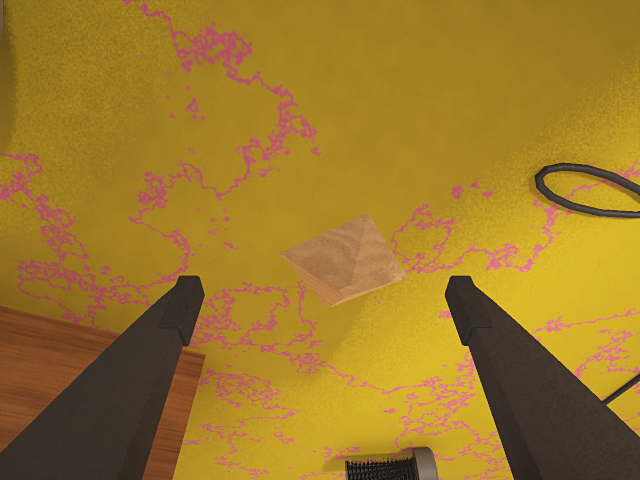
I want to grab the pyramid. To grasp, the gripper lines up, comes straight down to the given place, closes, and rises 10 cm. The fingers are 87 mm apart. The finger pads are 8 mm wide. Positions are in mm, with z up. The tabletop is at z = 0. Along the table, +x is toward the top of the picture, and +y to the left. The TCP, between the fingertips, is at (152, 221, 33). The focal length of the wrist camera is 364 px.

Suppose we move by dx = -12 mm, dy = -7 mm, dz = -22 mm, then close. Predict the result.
It slips out of the fingers as they lift.

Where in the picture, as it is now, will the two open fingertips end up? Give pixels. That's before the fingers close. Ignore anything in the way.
(237, 267) and (441, 267)

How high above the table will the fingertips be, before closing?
10 mm

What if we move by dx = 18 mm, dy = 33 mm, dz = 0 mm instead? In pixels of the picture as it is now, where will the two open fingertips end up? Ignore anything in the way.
(90, 248) and (358, 248)
